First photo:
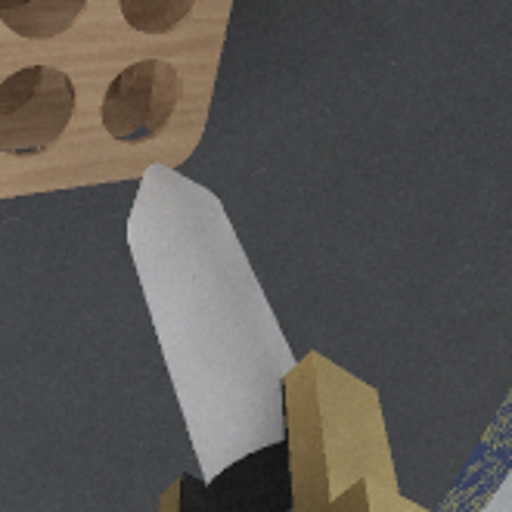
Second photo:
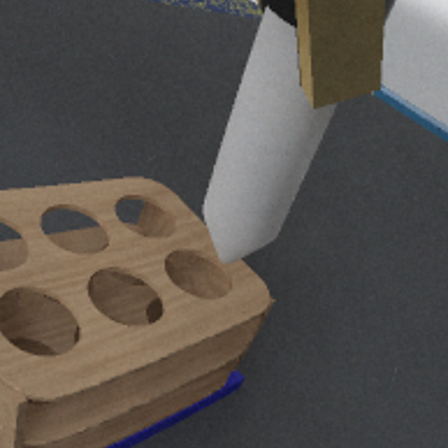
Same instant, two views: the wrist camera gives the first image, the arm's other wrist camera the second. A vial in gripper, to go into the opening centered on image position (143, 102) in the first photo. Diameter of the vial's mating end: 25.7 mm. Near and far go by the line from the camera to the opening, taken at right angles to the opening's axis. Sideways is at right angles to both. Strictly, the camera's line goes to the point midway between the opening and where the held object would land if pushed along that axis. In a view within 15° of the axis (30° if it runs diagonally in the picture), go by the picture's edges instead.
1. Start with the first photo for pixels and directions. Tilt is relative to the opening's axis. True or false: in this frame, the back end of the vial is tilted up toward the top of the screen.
False
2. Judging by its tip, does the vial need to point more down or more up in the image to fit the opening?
down
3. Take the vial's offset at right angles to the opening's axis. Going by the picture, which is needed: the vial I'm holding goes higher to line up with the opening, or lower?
higher
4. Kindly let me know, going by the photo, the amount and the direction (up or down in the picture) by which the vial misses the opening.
Down, 13 mm
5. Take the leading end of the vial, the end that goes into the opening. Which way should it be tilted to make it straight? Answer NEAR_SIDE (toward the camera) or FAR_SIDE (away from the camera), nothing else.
NEAR_SIDE
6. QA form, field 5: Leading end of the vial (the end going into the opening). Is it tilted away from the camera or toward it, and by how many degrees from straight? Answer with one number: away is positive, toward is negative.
8°
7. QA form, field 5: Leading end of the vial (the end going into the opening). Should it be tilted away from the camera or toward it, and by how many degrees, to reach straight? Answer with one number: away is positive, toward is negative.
-8°
